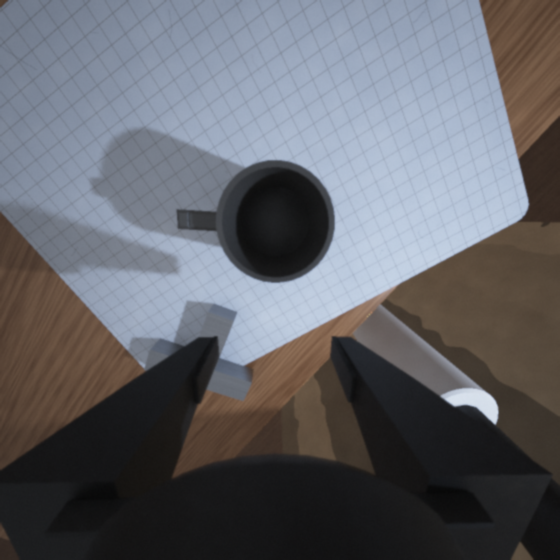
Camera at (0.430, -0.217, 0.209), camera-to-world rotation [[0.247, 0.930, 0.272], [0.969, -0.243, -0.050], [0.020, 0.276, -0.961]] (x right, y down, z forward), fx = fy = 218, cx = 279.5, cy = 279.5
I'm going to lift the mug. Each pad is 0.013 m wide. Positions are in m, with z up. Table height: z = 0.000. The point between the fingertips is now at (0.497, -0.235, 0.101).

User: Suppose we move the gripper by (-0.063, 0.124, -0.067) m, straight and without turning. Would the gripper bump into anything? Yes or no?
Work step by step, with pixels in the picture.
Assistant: Path of the gripper's tip: (275, 346) to (413, 186)
Height above the table: 0.101 m to 0.034 m
After 0.048 m, a finger hits the mug at (273, 276).
Answer: Yes
